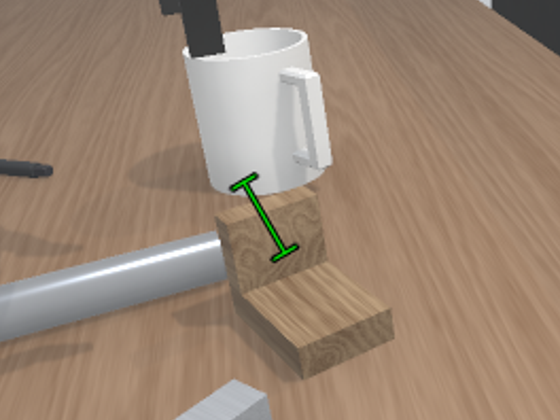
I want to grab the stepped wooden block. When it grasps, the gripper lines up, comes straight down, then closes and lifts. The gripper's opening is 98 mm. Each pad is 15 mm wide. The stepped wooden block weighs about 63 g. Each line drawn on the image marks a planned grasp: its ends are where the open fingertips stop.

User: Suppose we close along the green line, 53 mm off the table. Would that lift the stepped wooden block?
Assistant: Yes.
